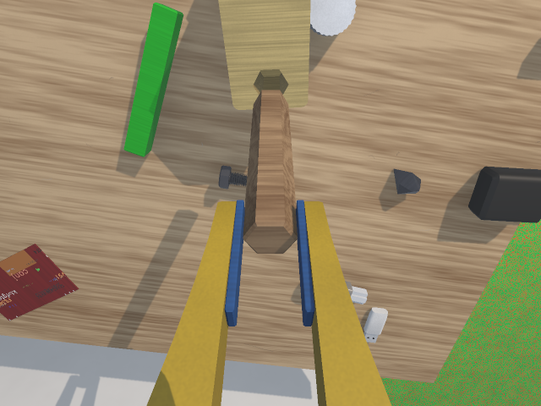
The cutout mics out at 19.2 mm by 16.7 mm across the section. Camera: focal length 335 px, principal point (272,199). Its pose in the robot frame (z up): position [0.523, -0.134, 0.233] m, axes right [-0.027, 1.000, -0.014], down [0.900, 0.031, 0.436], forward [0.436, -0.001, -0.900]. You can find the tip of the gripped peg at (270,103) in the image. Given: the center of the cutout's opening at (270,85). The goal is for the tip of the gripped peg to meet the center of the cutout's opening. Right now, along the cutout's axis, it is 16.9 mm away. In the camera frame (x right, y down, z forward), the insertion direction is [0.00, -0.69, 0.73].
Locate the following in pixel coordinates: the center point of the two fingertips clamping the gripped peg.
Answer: (270,208)
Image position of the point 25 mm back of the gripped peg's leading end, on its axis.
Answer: (270,130)
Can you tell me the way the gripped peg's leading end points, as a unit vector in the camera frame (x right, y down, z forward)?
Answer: [0.00, -0.69, 0.73]
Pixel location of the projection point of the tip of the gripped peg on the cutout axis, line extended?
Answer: (270,100)
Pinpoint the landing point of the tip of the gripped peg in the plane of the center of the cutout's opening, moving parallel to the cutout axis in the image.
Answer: (270,88)
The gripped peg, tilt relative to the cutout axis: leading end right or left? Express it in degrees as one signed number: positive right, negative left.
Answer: 0
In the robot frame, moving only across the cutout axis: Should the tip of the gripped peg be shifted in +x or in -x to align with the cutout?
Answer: -x
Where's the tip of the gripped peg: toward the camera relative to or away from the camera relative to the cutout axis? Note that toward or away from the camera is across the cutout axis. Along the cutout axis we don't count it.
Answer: away
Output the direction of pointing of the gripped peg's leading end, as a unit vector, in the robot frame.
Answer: [-0.30, -0.02, -0.95]
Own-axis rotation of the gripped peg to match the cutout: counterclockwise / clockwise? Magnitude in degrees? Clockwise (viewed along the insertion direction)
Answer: 3° counterclockwise
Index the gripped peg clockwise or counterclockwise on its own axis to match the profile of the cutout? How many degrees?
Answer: 3° counterclockwise
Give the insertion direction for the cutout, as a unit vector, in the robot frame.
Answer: [-0.30, -0.02, -0.95]
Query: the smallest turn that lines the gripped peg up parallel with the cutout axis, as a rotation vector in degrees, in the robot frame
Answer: [0, 0, 0]
